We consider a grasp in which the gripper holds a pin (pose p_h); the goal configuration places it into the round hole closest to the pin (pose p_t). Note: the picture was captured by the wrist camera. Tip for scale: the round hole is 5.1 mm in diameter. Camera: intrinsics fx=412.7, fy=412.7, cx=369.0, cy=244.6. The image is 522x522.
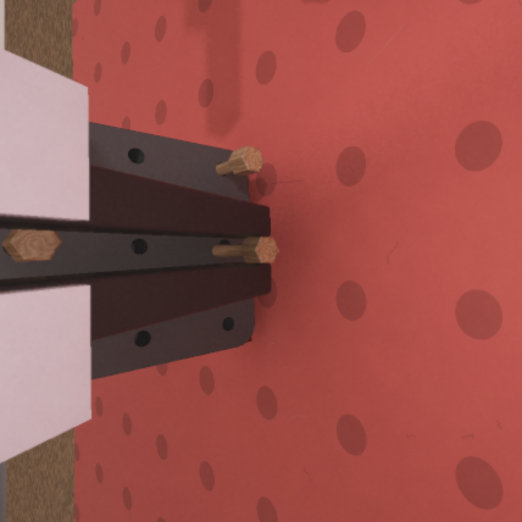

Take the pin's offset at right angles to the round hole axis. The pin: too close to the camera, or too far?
Too close
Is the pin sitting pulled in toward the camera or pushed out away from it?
Pulled in toward the camera, 3.5 mm.
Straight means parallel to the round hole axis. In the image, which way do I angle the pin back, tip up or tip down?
Tip down
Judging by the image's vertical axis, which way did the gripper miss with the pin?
Down
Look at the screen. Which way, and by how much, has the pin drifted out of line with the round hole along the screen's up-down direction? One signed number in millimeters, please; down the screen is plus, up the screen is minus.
+1.4 mm
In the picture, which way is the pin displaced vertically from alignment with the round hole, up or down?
Down
